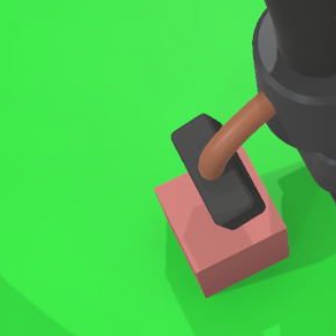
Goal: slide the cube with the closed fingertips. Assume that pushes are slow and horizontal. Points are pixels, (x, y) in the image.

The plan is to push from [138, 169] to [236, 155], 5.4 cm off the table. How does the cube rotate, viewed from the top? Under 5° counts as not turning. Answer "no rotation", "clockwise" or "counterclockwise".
clockwise
